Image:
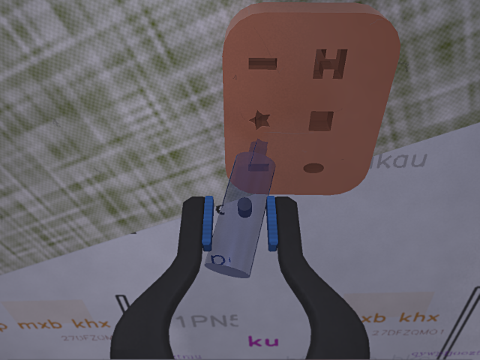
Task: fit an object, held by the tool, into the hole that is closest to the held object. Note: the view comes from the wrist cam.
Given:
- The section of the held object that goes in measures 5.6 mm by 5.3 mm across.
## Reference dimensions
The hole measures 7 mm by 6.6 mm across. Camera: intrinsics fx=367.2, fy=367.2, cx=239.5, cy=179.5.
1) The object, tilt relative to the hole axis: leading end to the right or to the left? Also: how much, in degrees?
Right, 14.9°
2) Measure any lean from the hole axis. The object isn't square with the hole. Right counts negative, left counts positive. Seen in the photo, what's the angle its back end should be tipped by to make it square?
-14.9°
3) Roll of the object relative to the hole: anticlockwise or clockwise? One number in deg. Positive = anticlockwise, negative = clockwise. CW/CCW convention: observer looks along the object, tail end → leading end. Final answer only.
-1.7
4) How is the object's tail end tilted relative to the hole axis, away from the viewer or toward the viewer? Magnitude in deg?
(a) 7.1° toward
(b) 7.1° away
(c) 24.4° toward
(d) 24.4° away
d
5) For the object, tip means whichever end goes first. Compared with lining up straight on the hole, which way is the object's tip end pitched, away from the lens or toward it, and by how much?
Toward the lens, 24.4°
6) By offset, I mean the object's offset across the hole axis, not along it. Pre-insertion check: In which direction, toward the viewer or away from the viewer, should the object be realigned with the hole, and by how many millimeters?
Toward the viewer, 5.1 mm
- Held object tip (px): (260, 143)
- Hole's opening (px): (260, 120)
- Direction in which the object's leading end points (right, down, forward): [0.24, -0.87, 0.43]
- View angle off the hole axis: 28.8°
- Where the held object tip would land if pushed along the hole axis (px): (260, 134)
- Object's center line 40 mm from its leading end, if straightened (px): (265, 238)
